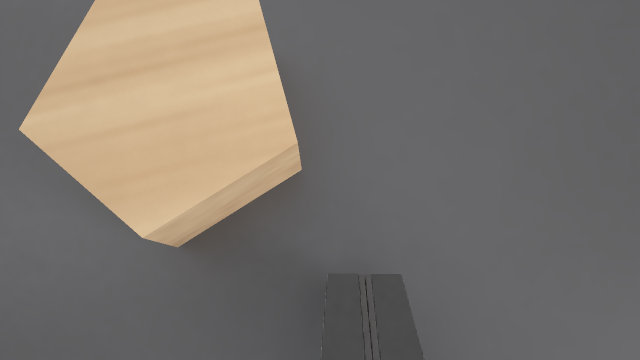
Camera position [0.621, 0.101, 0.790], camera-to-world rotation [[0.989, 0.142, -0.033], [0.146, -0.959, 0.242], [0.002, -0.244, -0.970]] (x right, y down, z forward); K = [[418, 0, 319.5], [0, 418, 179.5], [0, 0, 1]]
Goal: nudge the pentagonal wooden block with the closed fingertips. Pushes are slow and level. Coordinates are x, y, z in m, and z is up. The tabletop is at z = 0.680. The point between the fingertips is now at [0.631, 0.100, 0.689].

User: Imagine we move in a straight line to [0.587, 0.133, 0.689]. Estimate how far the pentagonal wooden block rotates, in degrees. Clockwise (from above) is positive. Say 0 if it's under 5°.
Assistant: 0

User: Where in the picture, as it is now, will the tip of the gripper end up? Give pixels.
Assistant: [207, 139]
